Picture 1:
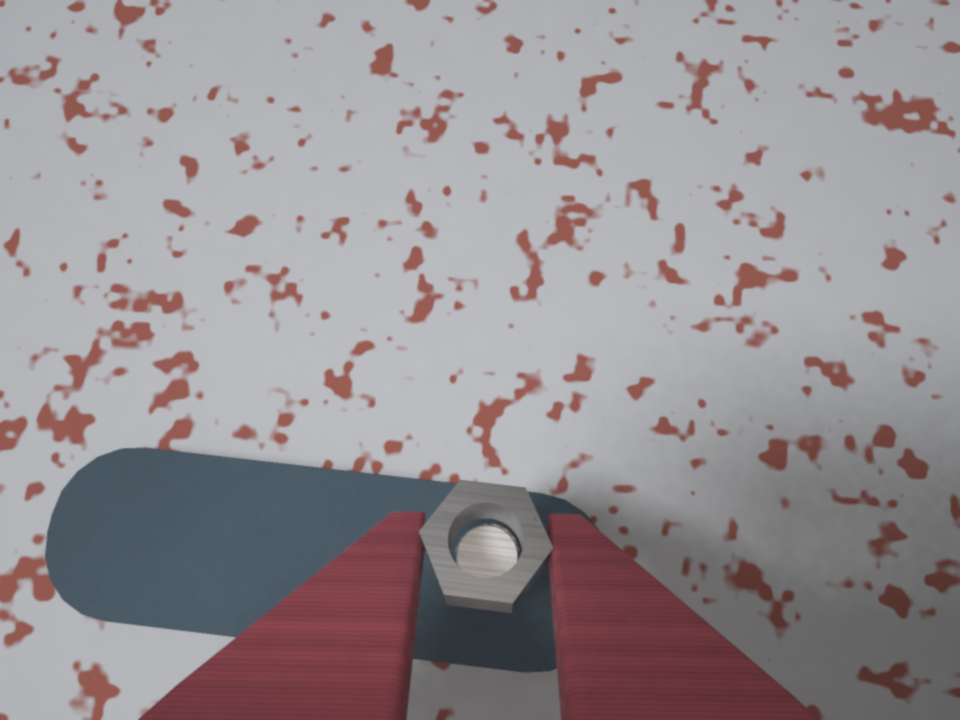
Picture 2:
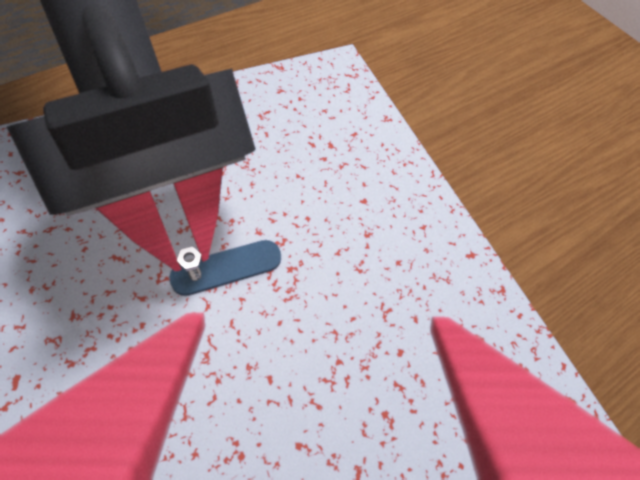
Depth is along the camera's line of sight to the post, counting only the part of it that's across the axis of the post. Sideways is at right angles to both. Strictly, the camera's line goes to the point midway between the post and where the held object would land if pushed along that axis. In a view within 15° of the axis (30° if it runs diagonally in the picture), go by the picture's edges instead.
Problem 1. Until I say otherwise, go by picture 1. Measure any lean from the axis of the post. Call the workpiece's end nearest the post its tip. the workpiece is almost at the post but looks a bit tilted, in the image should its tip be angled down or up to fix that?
its tip should be angled up.
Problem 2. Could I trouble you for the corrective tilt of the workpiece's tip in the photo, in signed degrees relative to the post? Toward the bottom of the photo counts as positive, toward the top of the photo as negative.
-8°
